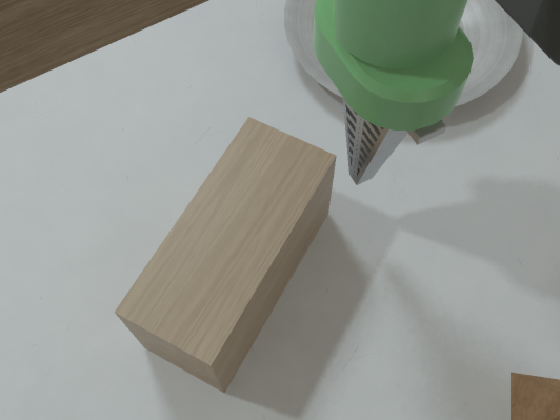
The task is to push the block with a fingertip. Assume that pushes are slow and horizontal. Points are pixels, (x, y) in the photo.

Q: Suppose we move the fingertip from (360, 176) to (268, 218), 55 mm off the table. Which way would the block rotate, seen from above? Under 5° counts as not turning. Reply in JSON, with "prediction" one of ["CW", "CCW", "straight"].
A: {"prediction": "CCW"}

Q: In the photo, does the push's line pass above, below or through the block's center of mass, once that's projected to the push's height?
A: Above it

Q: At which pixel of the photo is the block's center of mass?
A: (236, 255)

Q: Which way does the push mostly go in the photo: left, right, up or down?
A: left
